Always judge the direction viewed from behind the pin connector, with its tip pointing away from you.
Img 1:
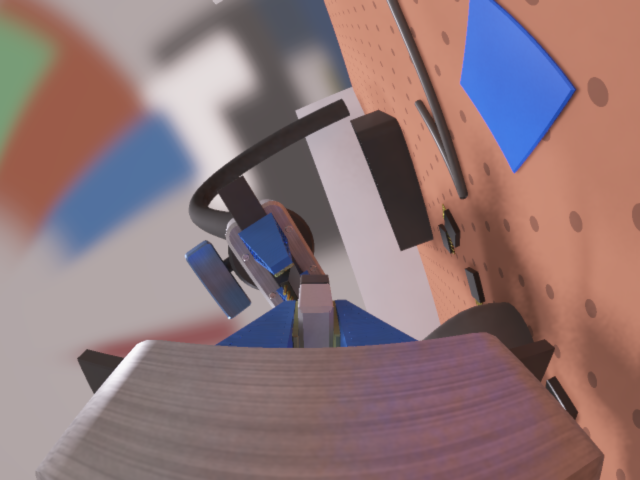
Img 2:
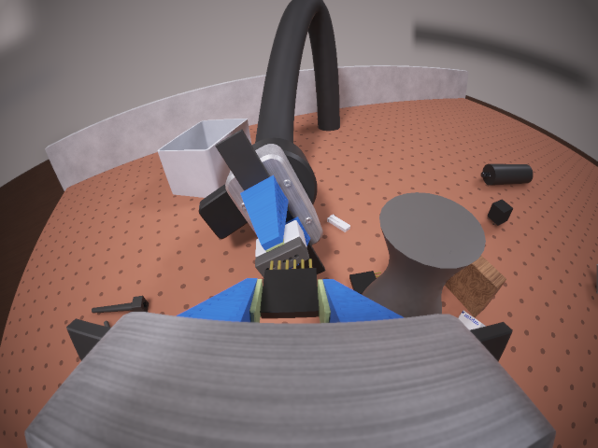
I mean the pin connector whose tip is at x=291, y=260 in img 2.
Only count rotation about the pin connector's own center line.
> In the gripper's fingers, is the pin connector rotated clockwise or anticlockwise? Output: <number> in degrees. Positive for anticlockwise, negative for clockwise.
+5.4
